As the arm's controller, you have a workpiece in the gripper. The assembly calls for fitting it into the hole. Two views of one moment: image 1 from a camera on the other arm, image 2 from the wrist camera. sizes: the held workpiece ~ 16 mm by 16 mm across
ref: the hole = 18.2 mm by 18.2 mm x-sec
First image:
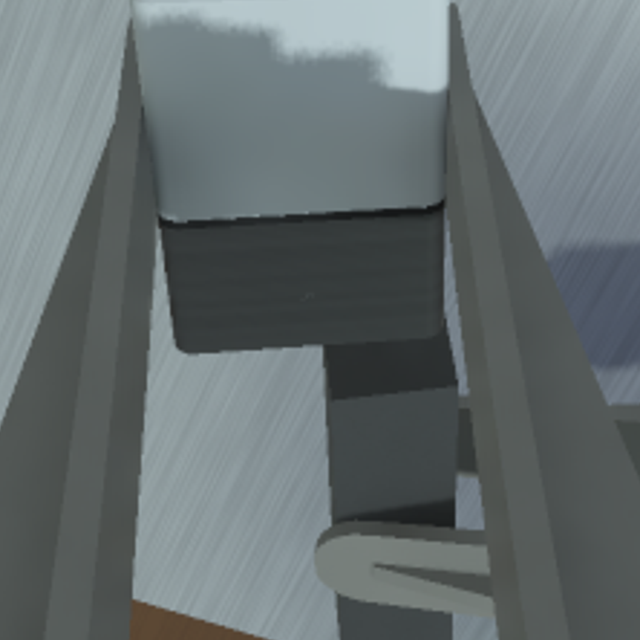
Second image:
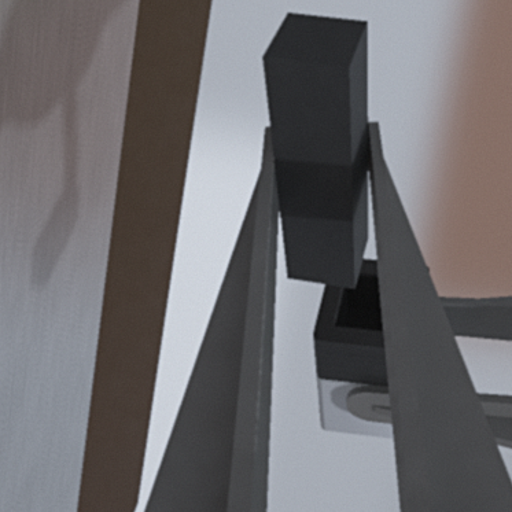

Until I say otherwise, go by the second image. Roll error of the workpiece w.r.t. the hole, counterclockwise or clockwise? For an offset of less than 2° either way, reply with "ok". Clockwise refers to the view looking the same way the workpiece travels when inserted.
Clockwise
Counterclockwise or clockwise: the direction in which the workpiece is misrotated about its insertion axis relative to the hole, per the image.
clockwise
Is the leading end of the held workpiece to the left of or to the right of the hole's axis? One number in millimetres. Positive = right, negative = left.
-11.0
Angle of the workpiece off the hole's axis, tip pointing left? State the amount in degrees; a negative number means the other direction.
0.0
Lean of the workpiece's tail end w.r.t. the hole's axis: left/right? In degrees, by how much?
0.0°
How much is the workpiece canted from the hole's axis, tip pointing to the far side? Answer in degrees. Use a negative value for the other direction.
0.0
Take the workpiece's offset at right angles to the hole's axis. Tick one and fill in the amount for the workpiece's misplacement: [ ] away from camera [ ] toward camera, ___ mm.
Toward camera, 7.4 mm
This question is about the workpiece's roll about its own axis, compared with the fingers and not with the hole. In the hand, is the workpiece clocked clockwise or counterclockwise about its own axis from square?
Clockwise
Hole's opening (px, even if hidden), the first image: (307, 249)
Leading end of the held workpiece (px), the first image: (387, 344)
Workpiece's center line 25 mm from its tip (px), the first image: (389, 468)
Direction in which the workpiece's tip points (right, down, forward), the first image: [0.03, -0.82, -0.57]
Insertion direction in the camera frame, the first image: [0.03, -0.82, -0.57]
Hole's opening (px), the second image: (373, 300)
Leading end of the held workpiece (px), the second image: (329, 257)
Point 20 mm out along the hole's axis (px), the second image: (373, 251)
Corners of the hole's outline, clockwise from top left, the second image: (346, 270), (410, 277), (403, 332), (334, 325)
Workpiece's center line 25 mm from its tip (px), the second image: (325, 181)
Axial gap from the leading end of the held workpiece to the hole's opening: 27.0 mm
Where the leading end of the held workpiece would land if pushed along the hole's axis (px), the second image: (333, 325)
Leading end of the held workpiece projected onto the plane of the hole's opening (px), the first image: (385, 186)
